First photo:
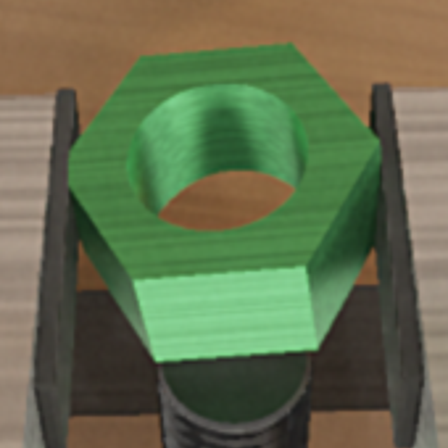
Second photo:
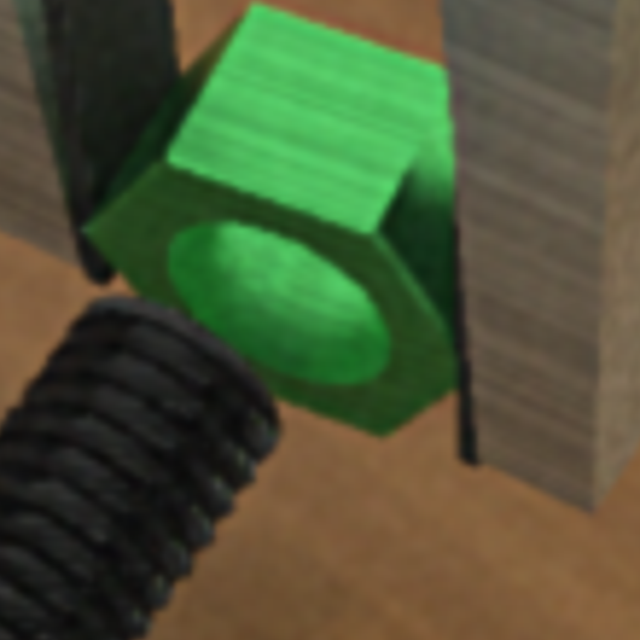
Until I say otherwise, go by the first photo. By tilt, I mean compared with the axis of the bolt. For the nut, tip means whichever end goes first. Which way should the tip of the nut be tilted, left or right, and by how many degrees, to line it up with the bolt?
Left, 6 degrees

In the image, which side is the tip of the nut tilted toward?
Right

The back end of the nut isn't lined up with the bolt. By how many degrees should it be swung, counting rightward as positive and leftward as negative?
+6°

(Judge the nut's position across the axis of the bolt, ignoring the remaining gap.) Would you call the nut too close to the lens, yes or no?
No
